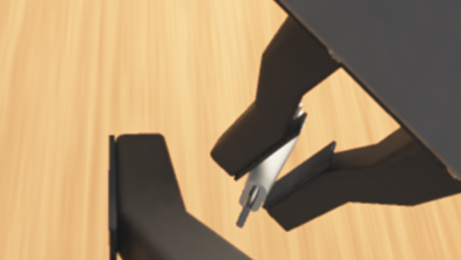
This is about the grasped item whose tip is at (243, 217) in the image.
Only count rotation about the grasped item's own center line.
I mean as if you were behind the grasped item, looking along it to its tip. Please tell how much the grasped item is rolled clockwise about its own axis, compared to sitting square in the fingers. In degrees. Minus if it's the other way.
24
